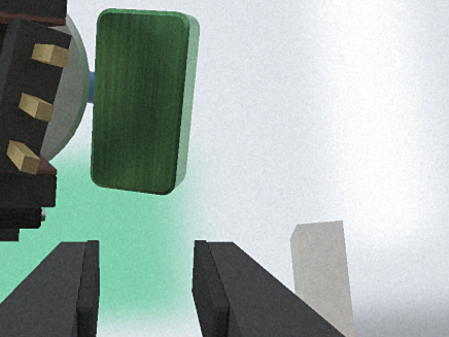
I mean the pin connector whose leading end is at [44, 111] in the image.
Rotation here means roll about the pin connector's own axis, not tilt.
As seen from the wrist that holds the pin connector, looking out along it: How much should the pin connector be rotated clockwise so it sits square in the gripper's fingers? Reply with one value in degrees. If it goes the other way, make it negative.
12.6
